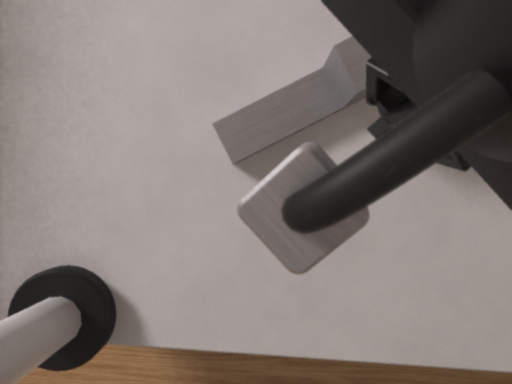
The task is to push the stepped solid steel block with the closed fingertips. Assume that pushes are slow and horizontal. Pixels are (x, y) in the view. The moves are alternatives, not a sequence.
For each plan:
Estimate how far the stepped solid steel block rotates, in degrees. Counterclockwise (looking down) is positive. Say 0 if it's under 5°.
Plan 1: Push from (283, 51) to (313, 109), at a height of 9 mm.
33
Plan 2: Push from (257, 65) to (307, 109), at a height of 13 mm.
29
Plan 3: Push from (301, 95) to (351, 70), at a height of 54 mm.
0
